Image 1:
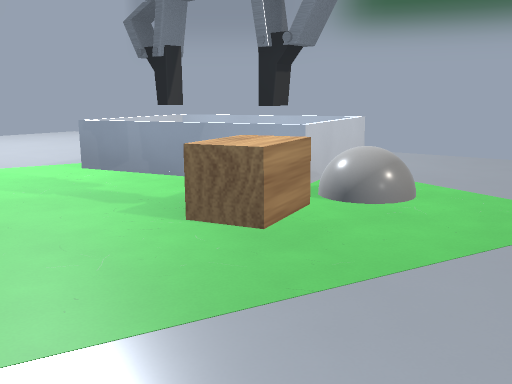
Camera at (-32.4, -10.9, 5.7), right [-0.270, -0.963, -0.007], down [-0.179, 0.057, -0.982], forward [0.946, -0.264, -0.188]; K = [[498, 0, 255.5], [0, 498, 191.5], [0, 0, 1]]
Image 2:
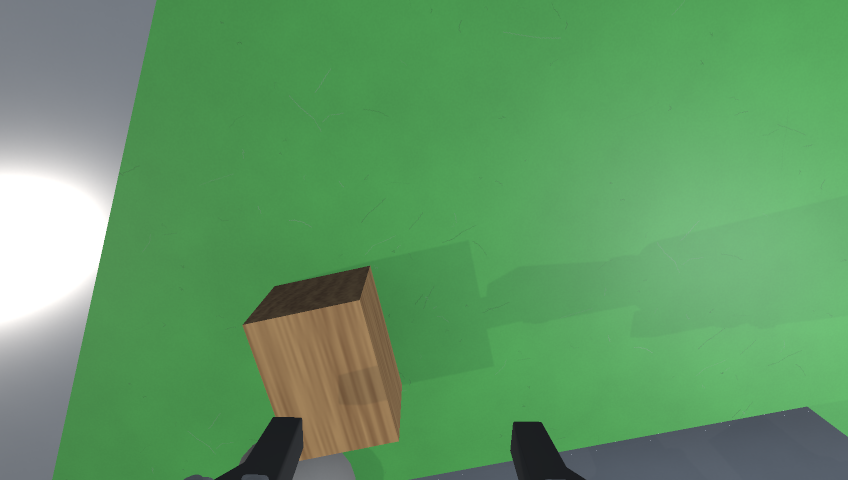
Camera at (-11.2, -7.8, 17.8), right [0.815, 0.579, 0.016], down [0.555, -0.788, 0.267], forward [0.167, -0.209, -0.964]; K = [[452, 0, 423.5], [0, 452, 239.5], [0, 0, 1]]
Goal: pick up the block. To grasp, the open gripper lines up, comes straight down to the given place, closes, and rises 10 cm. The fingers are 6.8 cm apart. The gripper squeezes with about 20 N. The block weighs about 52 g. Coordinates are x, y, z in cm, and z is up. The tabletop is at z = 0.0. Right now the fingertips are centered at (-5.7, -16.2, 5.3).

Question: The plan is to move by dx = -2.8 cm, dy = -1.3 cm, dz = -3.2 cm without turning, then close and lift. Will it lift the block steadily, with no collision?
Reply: Yes

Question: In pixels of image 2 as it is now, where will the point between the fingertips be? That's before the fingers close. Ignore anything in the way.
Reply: (332, 366)
